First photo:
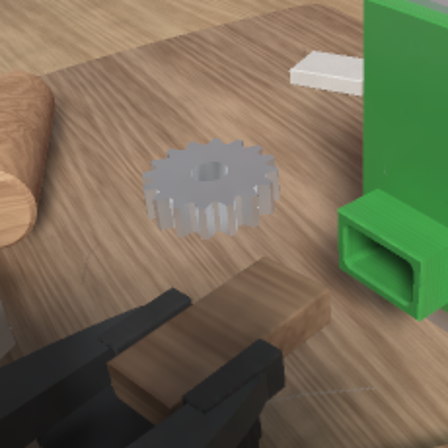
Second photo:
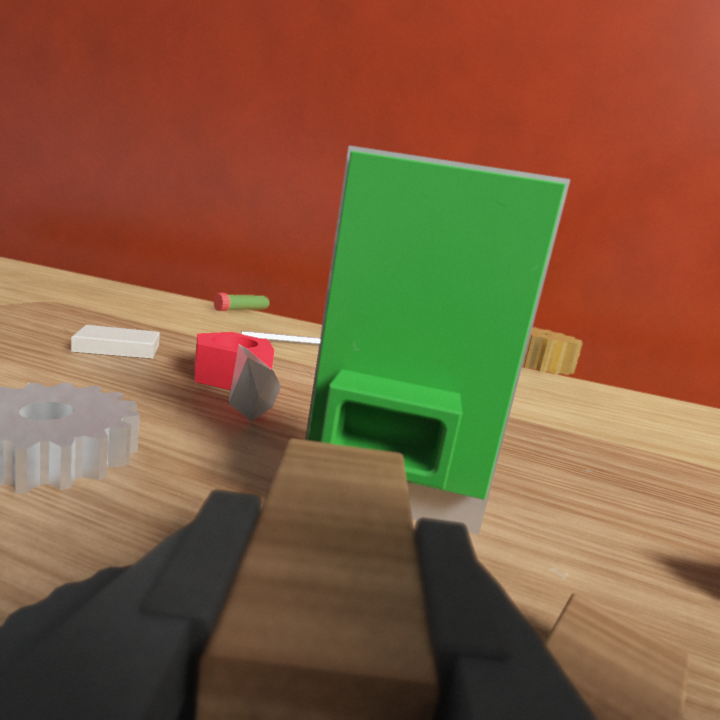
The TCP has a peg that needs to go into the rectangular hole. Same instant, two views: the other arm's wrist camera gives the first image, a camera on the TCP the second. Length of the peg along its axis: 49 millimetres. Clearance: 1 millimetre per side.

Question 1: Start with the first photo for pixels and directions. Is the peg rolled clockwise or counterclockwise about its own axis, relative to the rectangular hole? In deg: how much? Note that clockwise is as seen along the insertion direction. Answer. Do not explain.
1.5 deg counterclockwise
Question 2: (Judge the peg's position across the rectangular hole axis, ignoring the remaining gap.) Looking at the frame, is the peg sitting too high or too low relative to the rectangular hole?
Too high
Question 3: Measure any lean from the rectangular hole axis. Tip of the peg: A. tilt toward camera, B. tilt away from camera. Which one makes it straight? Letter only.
A
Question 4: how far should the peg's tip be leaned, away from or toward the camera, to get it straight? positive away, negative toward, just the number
-5.9°
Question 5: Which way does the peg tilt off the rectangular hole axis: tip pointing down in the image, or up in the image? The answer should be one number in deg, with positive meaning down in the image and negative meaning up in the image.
-5.6
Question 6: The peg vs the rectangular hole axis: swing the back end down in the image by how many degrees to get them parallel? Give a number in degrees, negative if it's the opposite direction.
-5.6
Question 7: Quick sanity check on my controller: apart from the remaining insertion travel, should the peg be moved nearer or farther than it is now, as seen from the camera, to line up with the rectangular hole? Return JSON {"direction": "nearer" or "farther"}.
{"direction": "nearer"}
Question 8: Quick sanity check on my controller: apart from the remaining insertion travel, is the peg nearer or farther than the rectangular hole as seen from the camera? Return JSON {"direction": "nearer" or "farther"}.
{"direction": "farther"}
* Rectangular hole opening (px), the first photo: [377, 265]
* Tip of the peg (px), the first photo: [296, 288]
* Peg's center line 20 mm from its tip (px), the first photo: [237, 331]
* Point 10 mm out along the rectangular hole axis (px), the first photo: [347, 282]
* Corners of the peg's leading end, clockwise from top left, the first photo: [262, 255], [329, 288], [331, 323], [266, 289]
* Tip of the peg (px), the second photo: [342, 471]
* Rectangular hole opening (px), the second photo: [387, 438]
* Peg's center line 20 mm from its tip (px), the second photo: [335, 534]
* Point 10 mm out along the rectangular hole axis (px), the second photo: [382, 456]
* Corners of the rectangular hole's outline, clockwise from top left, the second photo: [340, 401], [445, 423], [433, 474], [332, 451]
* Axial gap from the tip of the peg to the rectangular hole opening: 20.6 mm
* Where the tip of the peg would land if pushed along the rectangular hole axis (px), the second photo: [360, 431]
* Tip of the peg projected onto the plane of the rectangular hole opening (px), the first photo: [359, 253]
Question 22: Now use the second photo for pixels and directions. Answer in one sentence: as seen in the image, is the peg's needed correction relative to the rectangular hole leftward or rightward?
Its needed correction is rightward.
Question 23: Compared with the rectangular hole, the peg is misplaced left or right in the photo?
Left
